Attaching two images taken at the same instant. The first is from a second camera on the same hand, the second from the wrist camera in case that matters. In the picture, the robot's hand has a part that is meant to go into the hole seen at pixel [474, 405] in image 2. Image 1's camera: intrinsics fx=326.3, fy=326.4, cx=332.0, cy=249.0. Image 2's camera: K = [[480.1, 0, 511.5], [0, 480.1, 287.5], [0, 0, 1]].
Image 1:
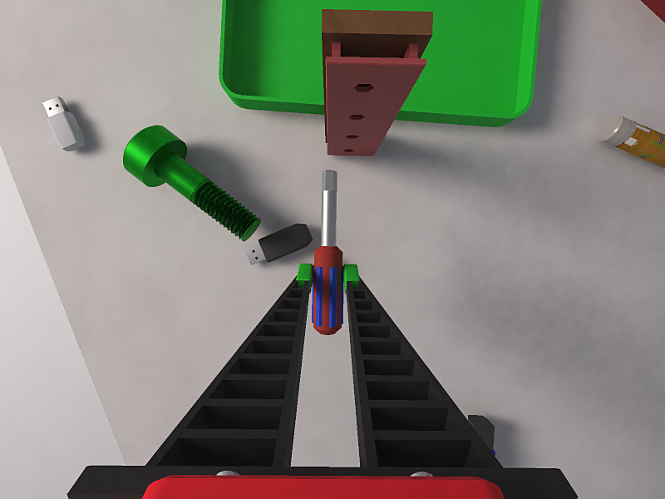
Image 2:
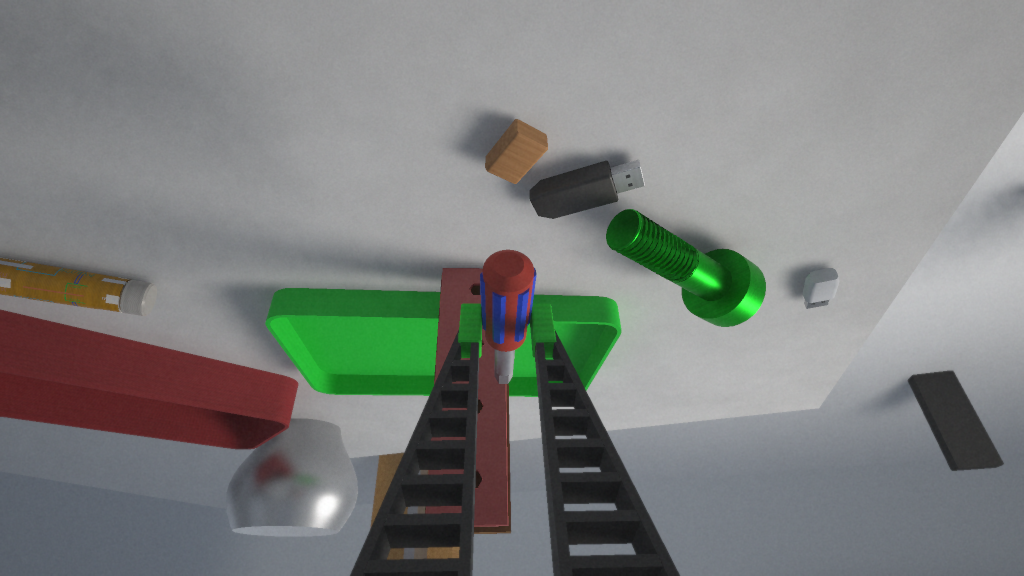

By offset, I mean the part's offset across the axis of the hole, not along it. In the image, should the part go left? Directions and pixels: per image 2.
Yes
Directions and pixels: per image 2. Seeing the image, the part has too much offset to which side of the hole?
The right
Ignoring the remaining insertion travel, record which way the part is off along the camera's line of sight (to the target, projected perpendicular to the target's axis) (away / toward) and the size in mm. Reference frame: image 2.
Away, 3.5 mm
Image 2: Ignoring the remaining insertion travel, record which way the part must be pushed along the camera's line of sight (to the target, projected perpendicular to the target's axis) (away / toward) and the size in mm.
Toward, 3.5 mm
